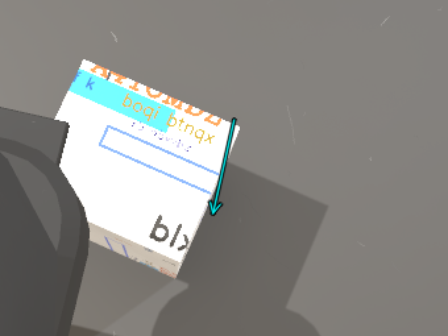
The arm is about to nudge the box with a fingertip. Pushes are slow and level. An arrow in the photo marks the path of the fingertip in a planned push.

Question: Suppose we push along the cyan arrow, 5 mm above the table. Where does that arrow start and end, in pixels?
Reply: From (234, 119) to (213, 213)

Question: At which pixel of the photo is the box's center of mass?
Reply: (134, 180)

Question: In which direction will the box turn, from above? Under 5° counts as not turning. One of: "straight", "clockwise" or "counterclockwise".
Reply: clockwise
